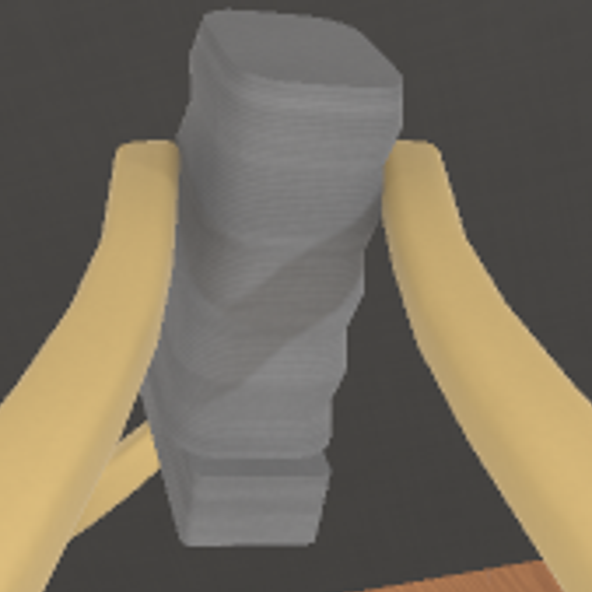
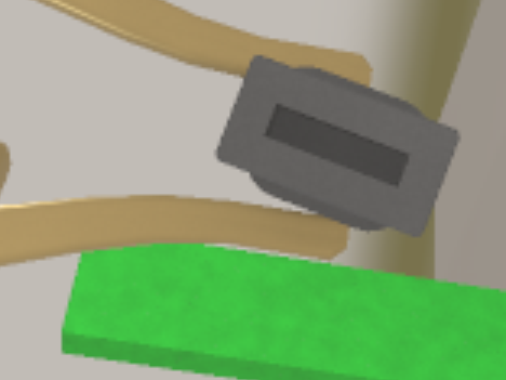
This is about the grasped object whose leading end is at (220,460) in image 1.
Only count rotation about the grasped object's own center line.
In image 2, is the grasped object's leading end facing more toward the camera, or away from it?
toward

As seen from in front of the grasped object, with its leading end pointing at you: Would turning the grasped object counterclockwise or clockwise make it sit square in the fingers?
counterclockwise

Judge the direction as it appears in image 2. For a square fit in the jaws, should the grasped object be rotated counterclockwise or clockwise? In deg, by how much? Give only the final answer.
13 degrees counterclockwise

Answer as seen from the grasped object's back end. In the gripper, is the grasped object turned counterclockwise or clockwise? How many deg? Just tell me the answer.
13 degrees counterclockwise
